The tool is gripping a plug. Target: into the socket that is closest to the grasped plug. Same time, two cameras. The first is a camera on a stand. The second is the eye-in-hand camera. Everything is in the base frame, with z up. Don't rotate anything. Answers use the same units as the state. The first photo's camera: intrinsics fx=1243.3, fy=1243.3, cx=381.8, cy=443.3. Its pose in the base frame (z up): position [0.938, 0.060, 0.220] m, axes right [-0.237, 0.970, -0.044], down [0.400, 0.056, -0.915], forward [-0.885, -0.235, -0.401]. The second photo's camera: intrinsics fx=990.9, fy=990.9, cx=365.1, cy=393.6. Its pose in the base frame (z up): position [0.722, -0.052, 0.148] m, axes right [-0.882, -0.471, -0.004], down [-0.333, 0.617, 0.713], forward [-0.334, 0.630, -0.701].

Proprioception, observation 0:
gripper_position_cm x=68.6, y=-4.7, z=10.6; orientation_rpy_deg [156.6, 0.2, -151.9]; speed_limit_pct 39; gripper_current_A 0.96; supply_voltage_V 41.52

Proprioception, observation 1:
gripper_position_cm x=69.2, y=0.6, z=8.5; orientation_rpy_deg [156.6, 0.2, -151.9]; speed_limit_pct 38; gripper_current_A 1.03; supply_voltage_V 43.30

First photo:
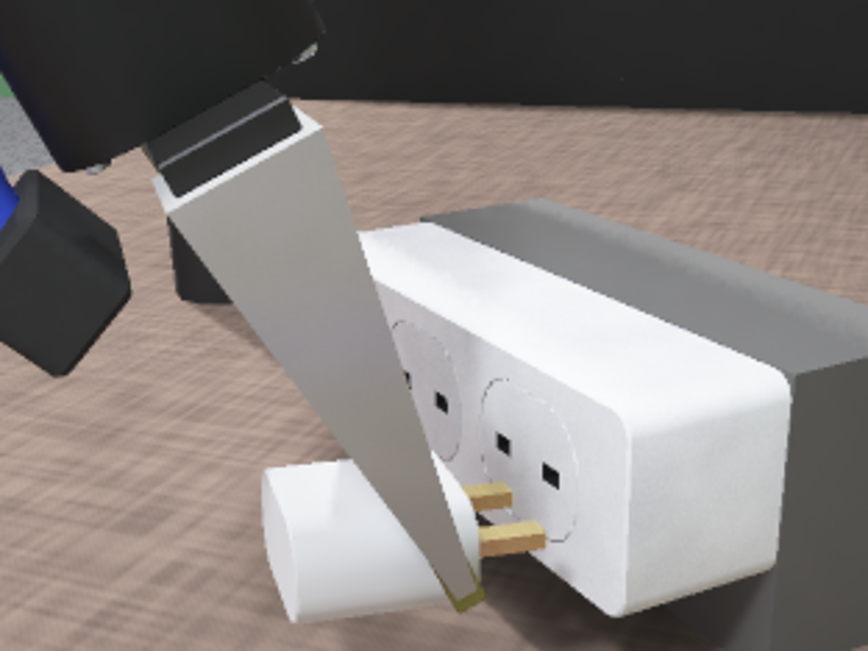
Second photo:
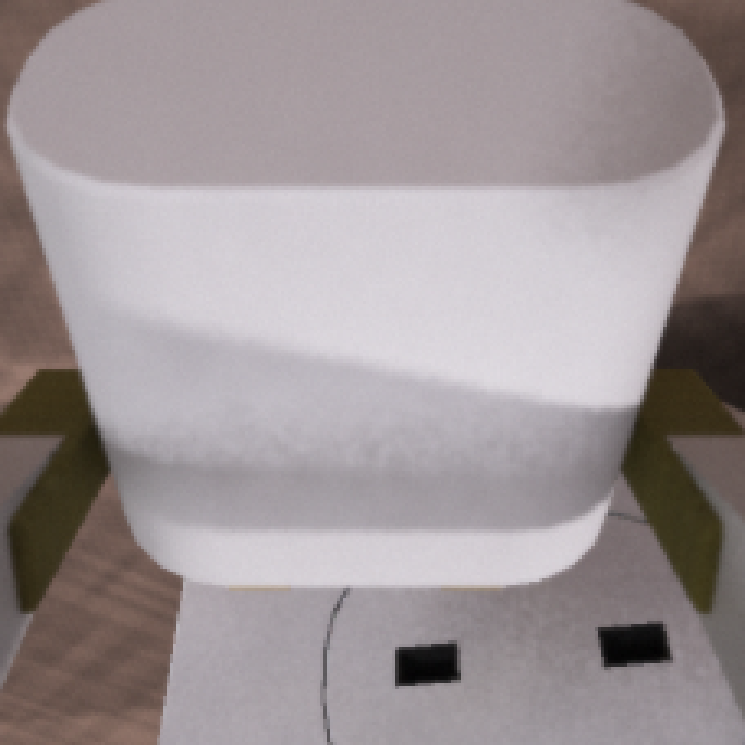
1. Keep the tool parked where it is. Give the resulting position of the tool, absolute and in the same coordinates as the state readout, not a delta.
x=69.2, y=0.6, z=8.5
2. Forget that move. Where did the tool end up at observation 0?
x=68.6, y=-4.7, z=10.6
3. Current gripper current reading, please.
1.03 A
